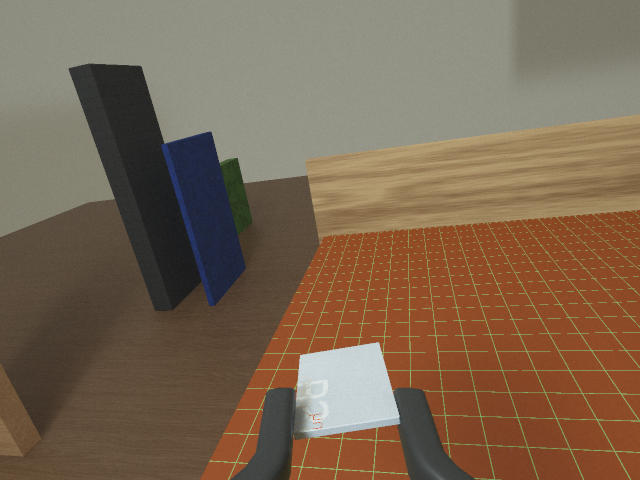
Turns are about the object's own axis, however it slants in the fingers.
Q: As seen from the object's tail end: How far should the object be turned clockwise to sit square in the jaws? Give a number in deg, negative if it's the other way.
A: +10.4
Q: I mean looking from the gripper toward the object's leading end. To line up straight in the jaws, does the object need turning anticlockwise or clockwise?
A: clockwise
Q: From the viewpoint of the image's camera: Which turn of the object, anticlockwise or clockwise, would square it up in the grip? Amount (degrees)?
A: 10.4° clockwise
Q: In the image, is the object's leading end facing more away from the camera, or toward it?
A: away
